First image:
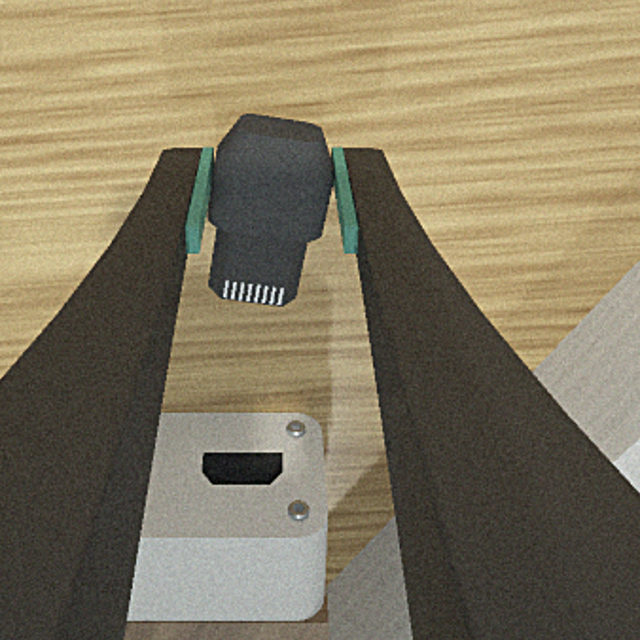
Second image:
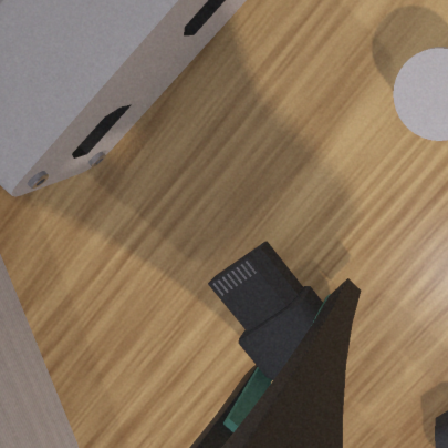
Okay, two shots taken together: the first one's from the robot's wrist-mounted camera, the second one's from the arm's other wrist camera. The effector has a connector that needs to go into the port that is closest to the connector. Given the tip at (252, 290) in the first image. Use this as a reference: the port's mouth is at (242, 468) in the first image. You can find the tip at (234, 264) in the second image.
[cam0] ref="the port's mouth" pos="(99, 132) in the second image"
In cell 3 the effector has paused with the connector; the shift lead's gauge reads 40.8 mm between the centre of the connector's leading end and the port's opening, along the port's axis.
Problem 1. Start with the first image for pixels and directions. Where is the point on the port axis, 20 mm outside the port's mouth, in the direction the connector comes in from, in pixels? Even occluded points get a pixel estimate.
(240, 390)
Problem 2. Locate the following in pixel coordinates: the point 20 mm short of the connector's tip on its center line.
(269, 192)
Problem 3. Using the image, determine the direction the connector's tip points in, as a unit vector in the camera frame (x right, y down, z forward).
[-0.16, 0.89, 0.43]
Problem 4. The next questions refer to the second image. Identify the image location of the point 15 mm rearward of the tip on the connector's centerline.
(274, 313)
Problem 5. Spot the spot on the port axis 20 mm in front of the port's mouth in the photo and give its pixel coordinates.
(168, 196)
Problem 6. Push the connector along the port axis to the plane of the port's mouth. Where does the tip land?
(98, 138)
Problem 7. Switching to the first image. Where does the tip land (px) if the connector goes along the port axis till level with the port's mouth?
(254, 459)
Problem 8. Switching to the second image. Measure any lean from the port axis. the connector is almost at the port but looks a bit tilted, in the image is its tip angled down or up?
its tip is angled up.
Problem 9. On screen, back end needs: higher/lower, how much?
Higher, 8°
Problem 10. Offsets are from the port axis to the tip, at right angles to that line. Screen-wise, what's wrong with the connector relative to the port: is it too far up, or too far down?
It's too far down on the screen.
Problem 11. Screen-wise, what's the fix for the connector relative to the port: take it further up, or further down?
Take it further up on the screen.
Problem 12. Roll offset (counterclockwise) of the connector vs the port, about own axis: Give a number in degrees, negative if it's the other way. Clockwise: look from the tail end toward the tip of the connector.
0
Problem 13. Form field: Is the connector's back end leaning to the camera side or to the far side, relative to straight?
The back end leans 5° to the far side.
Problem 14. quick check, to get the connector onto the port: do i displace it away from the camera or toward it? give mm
toward the camera, 3 mm
